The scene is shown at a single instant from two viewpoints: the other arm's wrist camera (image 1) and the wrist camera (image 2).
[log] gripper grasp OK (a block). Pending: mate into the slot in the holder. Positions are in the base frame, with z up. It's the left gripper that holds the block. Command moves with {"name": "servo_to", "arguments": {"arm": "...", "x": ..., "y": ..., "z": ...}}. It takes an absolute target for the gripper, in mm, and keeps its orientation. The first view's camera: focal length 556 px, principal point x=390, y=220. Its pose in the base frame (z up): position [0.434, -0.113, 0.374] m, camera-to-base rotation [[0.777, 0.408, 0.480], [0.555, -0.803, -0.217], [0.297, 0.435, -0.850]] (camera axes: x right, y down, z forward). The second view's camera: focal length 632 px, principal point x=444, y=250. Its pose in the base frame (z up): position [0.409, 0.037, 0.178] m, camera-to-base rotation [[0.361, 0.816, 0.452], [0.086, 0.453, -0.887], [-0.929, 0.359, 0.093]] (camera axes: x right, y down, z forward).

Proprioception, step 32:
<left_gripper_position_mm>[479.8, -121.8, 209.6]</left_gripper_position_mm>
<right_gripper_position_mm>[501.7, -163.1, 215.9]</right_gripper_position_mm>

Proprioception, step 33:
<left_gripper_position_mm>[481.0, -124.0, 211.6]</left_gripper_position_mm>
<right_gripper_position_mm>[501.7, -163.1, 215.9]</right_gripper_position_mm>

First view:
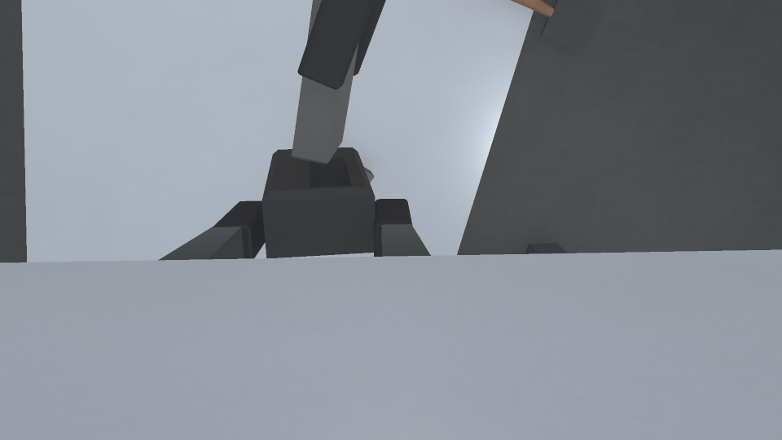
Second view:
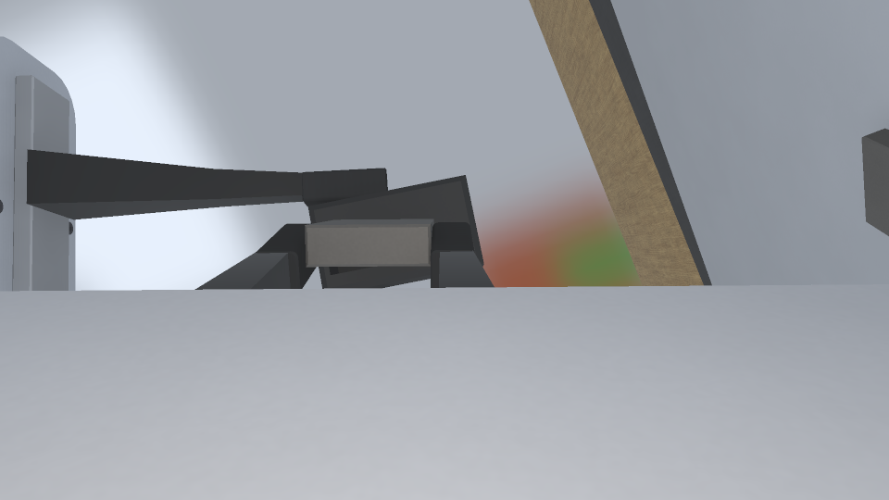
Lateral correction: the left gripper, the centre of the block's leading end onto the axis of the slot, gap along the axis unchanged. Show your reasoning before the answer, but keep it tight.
Now at [481.0, -124.0, 211.6]
Move by [1.3, 1.5, 4.6]
x: 481.0 + 1.3 = 482.3
y: -124.0 + 1.5 = -122.5
z: 211.6 + 4.6 = 216.2
So: {"name": "servo_to", "arguments": {"arm": "left", "x": 482.3, "y": -122.5, "z": 216.2}}

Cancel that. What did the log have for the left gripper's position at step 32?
[479.8, -121.8, 209.6]

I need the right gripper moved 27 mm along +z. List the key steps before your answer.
Now at [501.7, -163.1, 215.9]
Move by [0.0, 0.0, 27.0]
x: 501.7 + 0.0 = 501.7
y: -163.1 + 0.0 = -163.1
z: 215.9 + 27.0 = 242.9
So: {"name": "servo_to", "arguments": {"arm": "right", "x": 501.7, "y": -163.1, "z": 242.9}}
